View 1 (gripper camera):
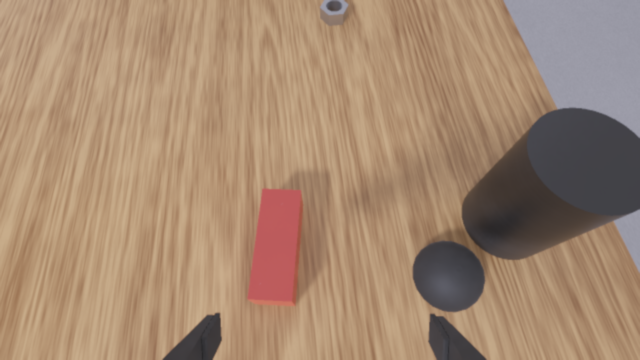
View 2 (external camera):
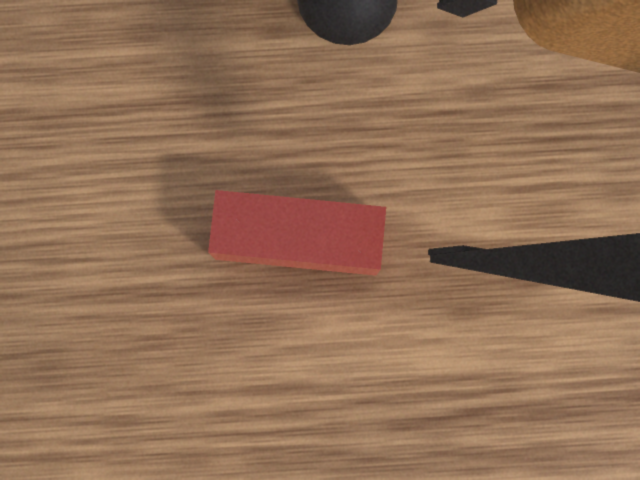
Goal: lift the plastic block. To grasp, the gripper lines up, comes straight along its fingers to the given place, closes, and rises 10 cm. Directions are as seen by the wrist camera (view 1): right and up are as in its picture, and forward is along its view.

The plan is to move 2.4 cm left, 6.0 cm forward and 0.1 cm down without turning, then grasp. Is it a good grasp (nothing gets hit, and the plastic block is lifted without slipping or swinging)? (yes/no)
yes

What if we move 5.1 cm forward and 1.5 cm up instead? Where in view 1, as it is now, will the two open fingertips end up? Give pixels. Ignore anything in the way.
[252, 250] and [396, 251]

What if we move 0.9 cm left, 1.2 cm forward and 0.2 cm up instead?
[206, 308] and [394, 309]
